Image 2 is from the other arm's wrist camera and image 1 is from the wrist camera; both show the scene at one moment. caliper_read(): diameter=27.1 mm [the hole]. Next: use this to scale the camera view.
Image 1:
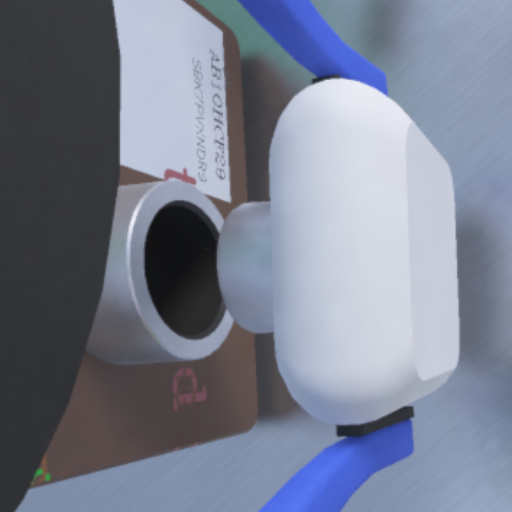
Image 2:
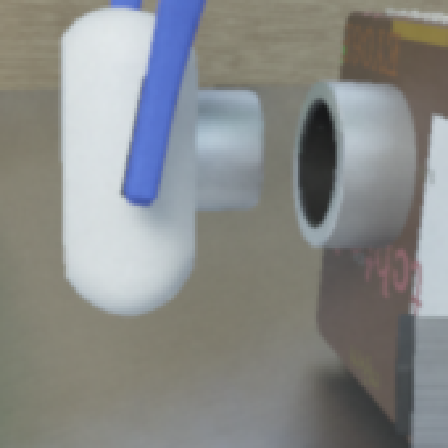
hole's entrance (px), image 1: [191, 270]
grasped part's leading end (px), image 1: [249, 268]
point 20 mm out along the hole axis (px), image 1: [281, 261]
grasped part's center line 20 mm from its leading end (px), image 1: [345, 263]
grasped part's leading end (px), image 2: [252, 149]
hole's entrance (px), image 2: [316, 163]
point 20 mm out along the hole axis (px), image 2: [226, 159]
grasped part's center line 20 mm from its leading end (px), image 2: [157, 149]
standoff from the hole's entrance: 14 mm
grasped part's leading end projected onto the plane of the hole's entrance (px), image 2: [315, 152]
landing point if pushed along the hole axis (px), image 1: [184, 274]
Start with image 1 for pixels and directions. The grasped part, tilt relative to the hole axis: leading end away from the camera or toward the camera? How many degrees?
toward, 3°
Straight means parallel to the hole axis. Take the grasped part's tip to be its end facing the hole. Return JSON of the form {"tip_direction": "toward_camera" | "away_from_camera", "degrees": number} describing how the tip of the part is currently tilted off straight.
{"tip_direction": "toward_camera", "degrees": 3}
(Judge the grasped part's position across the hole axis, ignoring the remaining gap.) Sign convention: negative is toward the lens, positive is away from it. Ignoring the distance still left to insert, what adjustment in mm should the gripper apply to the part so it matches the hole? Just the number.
2
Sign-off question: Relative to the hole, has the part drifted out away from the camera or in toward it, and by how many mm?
In toward the camera, 2 mm
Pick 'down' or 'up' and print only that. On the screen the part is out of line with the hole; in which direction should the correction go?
up
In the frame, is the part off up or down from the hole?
down
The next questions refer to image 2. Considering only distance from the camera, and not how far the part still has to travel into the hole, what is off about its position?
It is too far from the camera
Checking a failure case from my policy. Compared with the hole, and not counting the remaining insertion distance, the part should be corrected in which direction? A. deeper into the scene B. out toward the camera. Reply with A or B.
B
